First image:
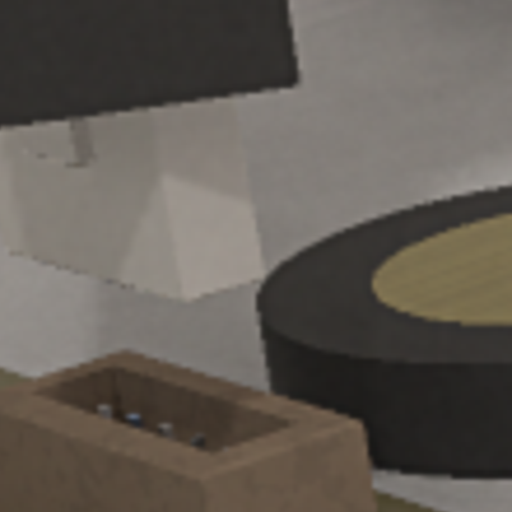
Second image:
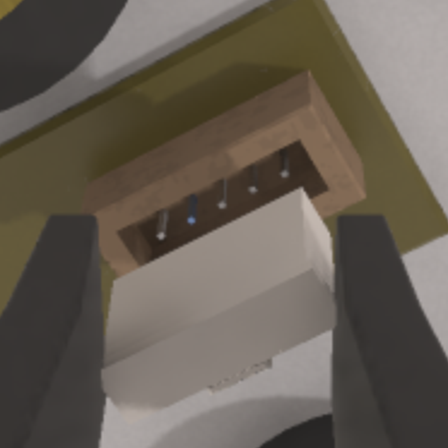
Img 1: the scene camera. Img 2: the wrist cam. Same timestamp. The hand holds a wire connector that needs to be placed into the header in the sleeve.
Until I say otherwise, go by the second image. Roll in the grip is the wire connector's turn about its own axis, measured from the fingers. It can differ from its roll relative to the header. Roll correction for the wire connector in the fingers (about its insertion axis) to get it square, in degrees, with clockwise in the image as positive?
29°
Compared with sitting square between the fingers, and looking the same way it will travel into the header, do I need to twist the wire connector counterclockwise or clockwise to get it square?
clockwise
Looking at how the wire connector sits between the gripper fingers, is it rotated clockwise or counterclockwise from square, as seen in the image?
Counterclockwise
